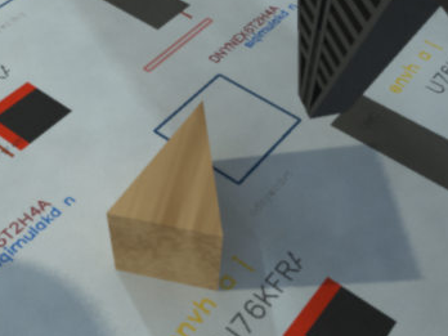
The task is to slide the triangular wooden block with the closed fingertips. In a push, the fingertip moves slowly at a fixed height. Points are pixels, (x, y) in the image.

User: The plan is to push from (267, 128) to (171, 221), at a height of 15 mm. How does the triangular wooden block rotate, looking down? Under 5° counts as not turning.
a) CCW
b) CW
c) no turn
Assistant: a
